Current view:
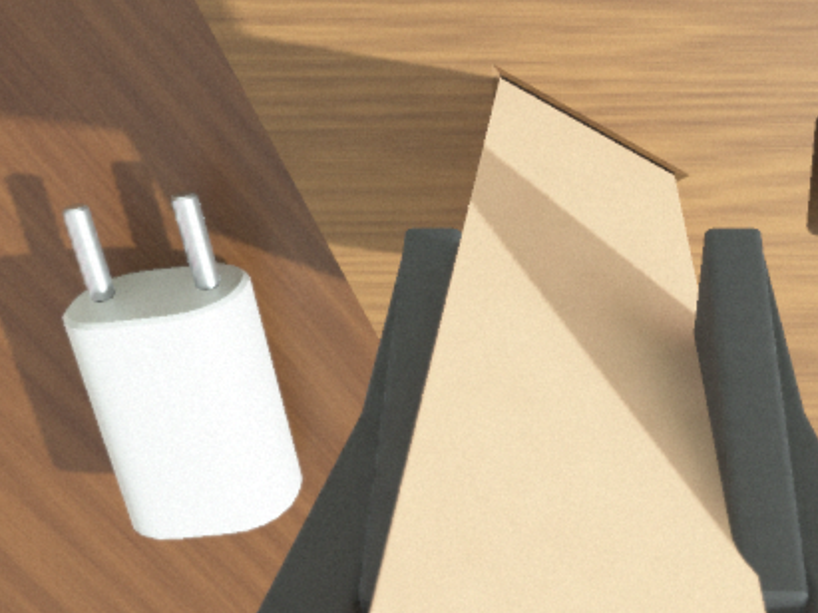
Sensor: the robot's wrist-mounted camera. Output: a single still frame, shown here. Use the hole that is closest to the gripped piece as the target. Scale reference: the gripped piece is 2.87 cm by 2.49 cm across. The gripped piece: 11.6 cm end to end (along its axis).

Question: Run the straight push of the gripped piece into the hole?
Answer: Yes. It's lined up and straight, so guide it straight in.
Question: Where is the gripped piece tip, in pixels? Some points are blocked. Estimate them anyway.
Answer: [560, 175]
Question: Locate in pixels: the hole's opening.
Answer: [560, 175]
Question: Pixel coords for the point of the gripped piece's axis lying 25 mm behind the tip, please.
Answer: [556, 240]
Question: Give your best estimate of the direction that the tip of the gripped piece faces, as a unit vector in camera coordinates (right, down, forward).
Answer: [0.00, -0.44, 0.90]
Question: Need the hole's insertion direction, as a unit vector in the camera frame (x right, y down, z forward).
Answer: [0.00, -0.44, 0.90]
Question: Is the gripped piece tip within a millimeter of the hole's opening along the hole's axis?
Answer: yes
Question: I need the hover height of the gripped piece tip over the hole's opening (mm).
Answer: 0
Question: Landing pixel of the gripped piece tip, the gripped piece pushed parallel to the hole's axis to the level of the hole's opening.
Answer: [560, 175]
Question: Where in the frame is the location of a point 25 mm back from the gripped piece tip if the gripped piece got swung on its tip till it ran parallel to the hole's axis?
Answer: [556, 240]
